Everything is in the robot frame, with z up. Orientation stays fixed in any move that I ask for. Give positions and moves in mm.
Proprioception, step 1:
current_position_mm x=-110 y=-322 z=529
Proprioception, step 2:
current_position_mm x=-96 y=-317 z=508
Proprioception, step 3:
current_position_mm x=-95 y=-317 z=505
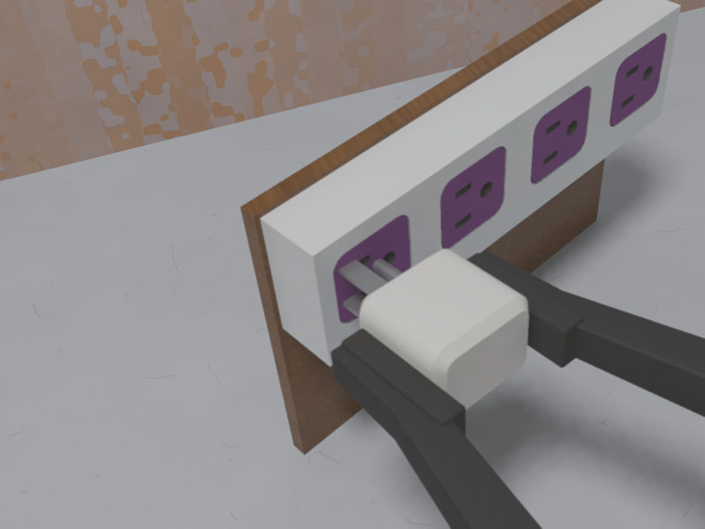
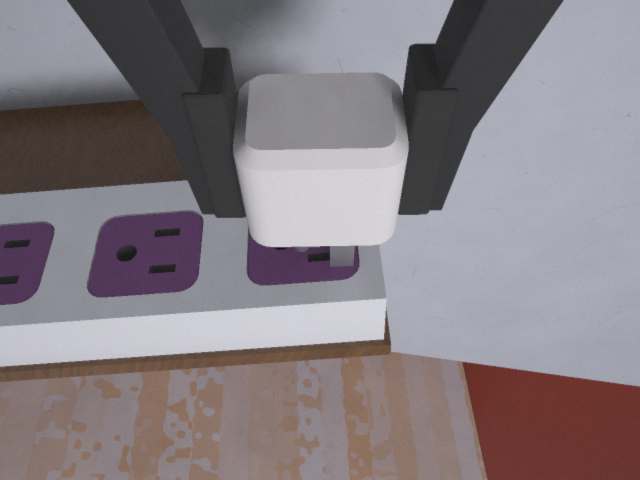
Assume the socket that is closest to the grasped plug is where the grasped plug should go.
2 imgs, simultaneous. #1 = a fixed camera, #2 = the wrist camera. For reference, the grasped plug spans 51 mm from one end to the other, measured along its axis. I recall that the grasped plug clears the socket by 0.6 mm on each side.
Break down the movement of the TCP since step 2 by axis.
x=1 y=0 z=-3
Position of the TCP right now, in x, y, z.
x=-95 y=-317 z=505
